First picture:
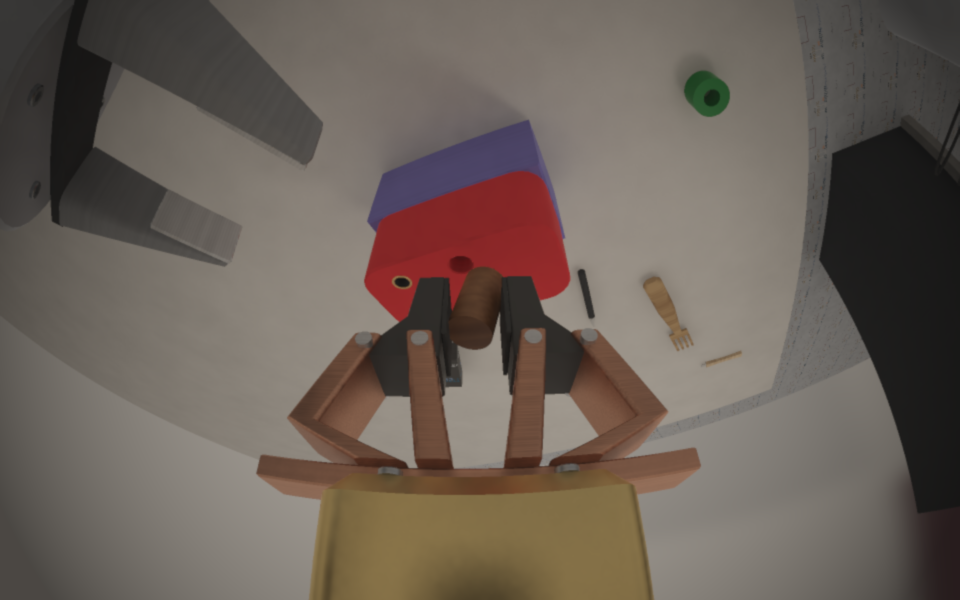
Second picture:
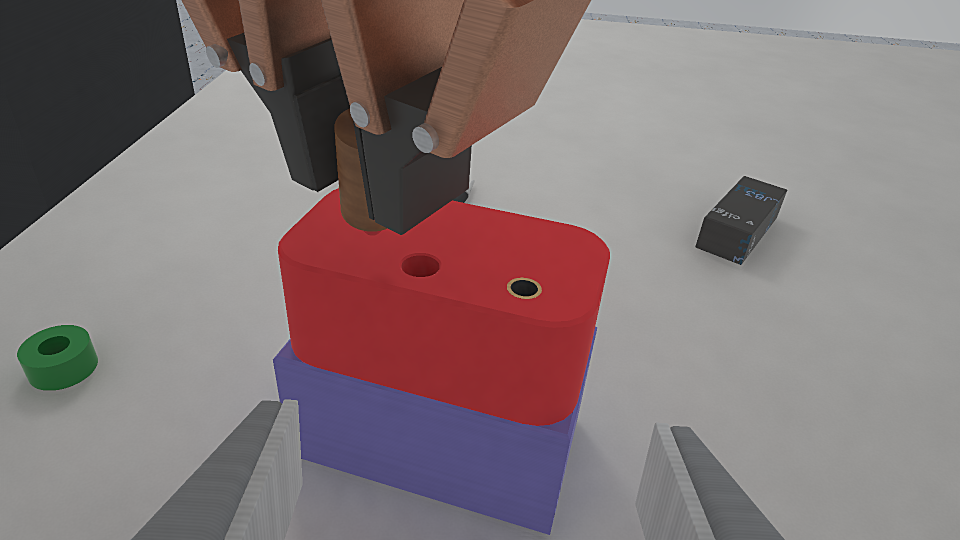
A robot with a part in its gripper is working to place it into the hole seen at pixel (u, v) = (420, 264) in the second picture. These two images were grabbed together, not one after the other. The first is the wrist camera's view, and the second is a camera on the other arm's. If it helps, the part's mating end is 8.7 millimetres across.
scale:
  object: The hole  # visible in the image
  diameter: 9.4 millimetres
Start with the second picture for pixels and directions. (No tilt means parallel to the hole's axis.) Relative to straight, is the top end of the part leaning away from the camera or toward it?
It leans 16 degrees toward the camera.
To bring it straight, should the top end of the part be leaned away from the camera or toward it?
Lean it 16 degrees away from the camera.
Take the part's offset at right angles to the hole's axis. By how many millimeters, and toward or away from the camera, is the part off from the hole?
3.9 mm away from the camera.
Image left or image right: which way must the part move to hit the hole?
Image right
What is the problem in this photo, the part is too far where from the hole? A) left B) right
A
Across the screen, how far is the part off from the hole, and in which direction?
11.6 mm to the left
